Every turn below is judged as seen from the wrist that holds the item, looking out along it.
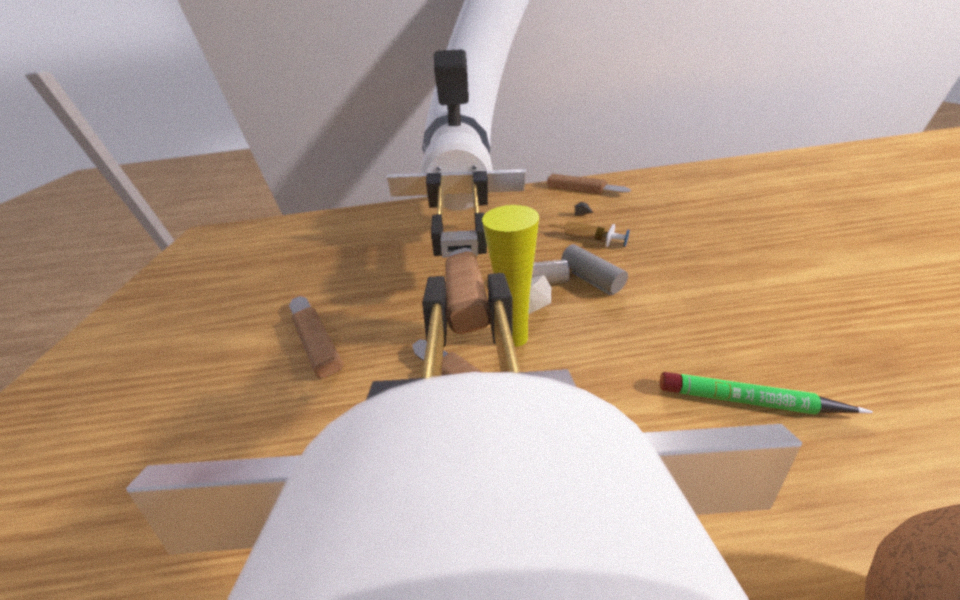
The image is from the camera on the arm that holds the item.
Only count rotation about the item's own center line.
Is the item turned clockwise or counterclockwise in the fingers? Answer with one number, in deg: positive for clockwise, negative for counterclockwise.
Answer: -13

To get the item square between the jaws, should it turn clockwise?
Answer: Yes
